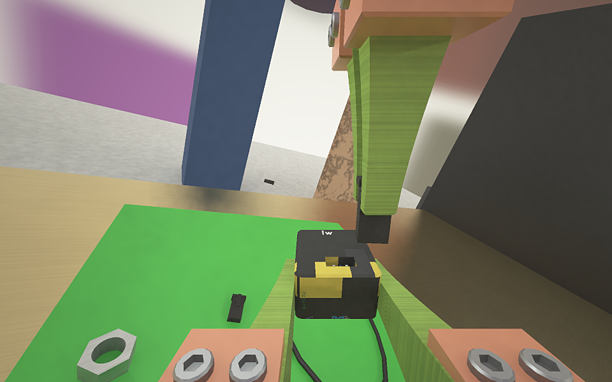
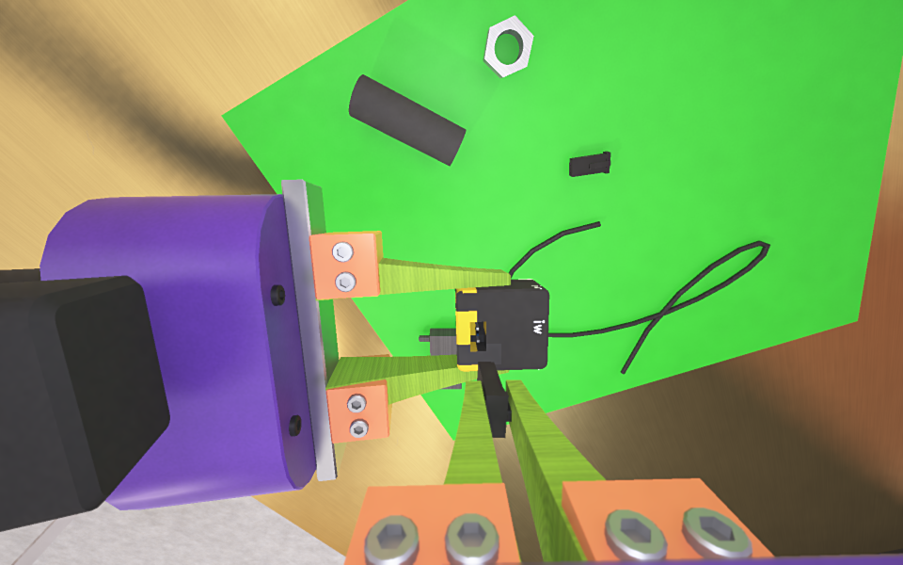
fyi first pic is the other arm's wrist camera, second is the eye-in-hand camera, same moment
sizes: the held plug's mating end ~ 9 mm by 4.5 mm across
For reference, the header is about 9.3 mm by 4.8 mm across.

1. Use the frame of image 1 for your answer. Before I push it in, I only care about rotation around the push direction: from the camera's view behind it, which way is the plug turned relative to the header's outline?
Clockwise

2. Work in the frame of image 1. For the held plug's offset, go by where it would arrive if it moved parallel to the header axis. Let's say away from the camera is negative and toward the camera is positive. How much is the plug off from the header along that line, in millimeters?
-4 mm

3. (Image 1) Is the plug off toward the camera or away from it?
away

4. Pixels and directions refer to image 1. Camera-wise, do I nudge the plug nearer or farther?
nearer

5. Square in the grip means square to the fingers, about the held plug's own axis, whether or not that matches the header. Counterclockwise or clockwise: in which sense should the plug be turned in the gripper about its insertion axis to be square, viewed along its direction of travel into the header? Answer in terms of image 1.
Counterclockwise

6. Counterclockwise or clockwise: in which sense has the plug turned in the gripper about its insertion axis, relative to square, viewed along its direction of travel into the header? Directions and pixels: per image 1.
Clockwise

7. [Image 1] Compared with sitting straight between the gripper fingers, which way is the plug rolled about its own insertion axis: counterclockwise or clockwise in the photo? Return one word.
clockwise

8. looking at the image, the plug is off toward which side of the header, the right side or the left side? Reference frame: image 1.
the right side

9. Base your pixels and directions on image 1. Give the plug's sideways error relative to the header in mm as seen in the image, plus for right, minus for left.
+9 mm

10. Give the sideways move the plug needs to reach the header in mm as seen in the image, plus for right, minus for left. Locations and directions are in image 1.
-9 mm
